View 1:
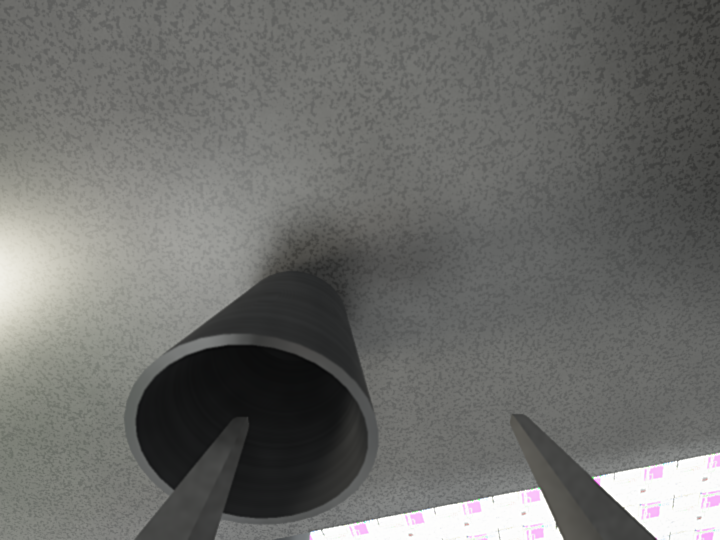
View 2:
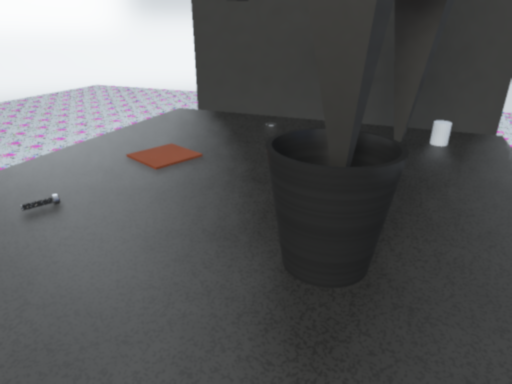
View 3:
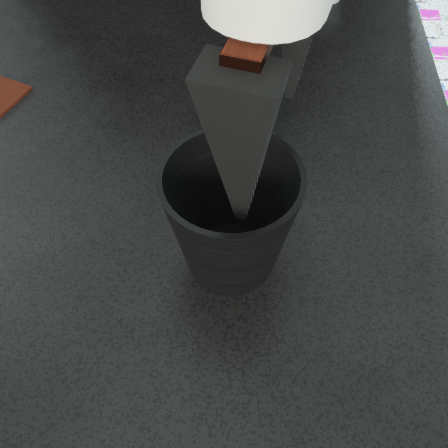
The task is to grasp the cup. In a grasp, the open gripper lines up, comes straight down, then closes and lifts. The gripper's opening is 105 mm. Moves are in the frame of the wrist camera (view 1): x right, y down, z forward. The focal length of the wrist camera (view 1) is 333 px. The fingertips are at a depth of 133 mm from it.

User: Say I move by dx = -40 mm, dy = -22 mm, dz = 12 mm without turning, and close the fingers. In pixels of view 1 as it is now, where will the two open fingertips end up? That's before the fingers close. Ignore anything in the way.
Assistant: (166, 357) and (407, 355)

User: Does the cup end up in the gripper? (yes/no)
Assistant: yes
